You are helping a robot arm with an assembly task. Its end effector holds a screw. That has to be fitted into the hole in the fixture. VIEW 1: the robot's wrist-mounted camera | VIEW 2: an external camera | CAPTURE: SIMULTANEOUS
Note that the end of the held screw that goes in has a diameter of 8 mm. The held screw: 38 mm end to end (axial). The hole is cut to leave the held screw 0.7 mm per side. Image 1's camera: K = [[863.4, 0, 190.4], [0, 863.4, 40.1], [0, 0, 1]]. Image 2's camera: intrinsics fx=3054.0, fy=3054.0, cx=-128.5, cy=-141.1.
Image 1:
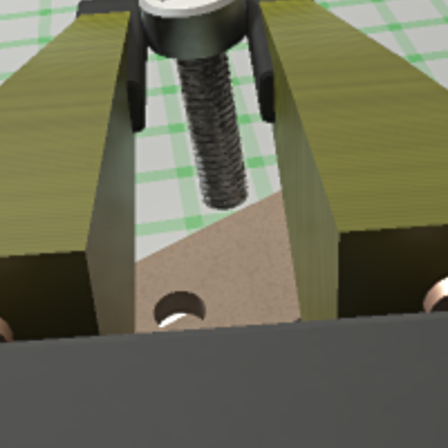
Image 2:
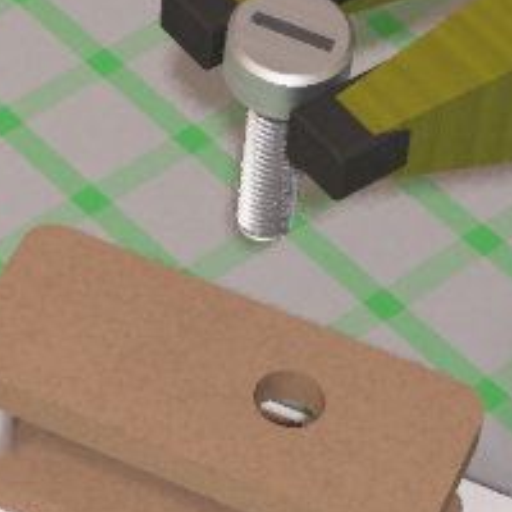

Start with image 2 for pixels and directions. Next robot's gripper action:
Swing the screw's top 6 degrees away from the viewer, pivoting on its tip. Shift the screw 0.007 m to the right and 0.007 m toward the viewer. Then slide it straight in.
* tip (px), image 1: (225, 196)
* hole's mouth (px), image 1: (179, 311)
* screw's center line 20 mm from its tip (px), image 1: (207, 93)
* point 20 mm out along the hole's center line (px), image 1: (171, 230)
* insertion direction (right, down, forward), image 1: [0.07, 0.85, 0.53]
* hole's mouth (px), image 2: (289, 398)
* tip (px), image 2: (263, 218)
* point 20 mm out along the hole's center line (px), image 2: (305, 299)
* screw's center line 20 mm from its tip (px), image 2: (277, 123)
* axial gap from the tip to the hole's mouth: 0.027 m
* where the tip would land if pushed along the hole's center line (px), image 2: (244, 351)
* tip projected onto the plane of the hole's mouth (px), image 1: (232, 306)
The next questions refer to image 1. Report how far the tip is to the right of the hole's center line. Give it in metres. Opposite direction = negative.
0.009
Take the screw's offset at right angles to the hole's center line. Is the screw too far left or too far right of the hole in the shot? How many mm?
Right, 9 mm
